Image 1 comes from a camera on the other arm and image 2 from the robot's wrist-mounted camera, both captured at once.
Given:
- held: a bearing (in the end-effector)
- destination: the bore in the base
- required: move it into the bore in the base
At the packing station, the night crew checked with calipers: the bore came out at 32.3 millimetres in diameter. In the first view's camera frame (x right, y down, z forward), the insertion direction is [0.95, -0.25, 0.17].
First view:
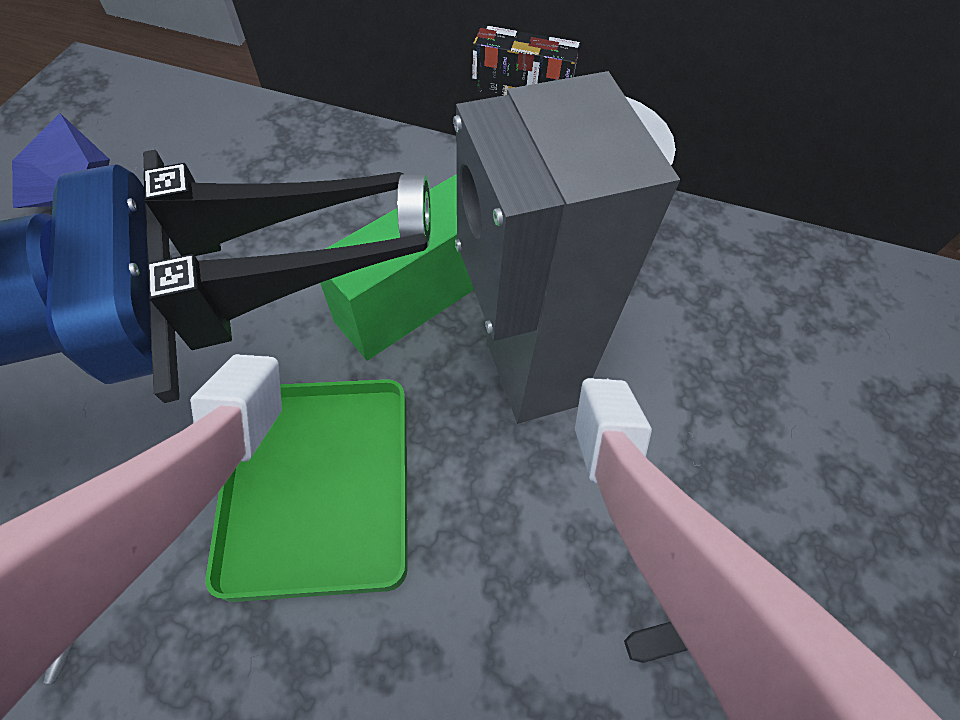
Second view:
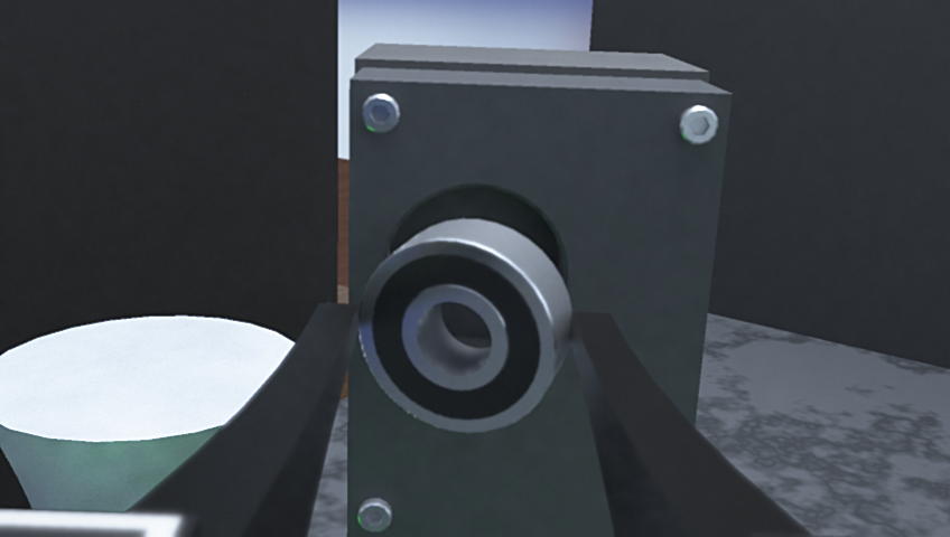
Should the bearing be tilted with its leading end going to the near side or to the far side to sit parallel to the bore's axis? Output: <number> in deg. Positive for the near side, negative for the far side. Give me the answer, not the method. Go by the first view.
-15
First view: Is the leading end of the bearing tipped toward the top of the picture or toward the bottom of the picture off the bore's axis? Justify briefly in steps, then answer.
Leading end at (427, 211)
10 mm back along its center line: (404, 211)
If it were straight, that would be at (405, 215)
The difference has a component of 4.5 px toward the top of the picture
At about 2.31 px/mm, that's 4.5 / 2.31 = 1.9 mm
Its tail end leans asin(1.9 / 10) = 11° that way, so its leading end points toward the bottom of the picture
=> Down
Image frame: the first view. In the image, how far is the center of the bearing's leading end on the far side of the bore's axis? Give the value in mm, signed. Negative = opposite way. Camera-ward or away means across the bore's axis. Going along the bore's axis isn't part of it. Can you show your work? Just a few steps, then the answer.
The first view: leading end at (427, 211), bore at (470, 202)
The second view: leading end at (476, 313), bore at (474, 275)
Let g be the gap along the axis, d the offset away from the first view's camera, and s the offset downward in the first view
s ≈ 0.1 mm
In the first view it looks 20.0 mm out along the axis: 0.98 g + 0.22 d = 20.0
In the second view it looks 0.0 mm across the axis (right is positive): -0.74 d + 0.68 s = 0.0
Solving: g = 20.4 mm, d = 0.1 mm
=> +0.1
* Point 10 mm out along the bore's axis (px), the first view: (449, 206)
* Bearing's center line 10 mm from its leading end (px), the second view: (455, 337)
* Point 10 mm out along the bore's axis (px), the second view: (475, 292)
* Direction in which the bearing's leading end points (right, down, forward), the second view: [0.32, -0.30, 0.90]
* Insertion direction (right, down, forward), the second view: [0.00, -0.27, 0.96]
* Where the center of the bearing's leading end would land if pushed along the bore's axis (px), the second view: (474, 276)
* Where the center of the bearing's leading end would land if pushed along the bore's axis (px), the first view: (470, 202)
